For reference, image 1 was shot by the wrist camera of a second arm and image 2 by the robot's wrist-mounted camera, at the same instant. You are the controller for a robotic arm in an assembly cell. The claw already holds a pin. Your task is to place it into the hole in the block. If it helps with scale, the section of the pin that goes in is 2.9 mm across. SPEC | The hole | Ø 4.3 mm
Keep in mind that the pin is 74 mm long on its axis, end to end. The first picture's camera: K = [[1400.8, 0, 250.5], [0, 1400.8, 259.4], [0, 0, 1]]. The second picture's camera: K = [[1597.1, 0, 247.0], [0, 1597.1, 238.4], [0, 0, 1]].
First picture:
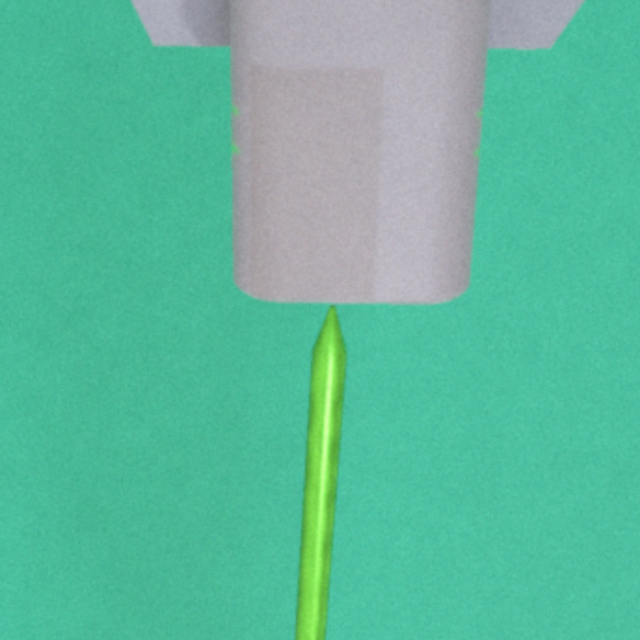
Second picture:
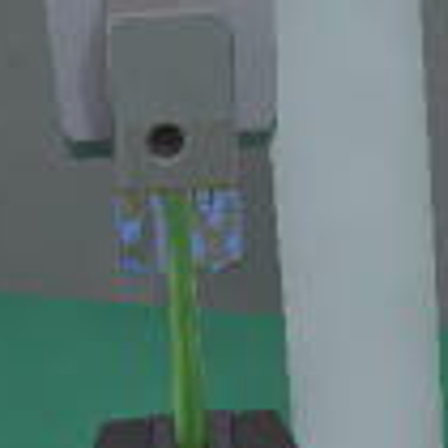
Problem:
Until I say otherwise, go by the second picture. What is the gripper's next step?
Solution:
Tilt the pin's rear end 2 degrees to the right and 3 degrees toward the viewer, pivoting on its leading end. Shift the pin 3 mm toward the viewer. Then slide it straight in.

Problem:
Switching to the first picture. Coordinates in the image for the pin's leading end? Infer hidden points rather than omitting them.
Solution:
[332, 306]

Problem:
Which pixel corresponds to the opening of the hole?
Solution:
[331, 197]

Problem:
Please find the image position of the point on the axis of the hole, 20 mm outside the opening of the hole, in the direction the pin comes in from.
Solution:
[325, 424]

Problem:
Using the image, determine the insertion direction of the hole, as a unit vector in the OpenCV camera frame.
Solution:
[0.00, -0.89, -0.46]

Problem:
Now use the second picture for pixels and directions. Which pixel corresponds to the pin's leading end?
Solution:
[175, 193]

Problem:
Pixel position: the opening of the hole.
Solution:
[166, 143]

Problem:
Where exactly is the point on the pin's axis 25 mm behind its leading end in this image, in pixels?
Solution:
[181, 286]

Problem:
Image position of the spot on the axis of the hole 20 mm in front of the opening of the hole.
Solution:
[175, 198]

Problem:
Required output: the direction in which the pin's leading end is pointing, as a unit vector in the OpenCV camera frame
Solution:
[-0.07, -0.41, 0.91]

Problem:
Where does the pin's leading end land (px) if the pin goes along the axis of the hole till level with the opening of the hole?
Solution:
[170, 164]

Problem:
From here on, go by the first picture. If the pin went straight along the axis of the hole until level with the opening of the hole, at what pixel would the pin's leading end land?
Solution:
[335, 182]
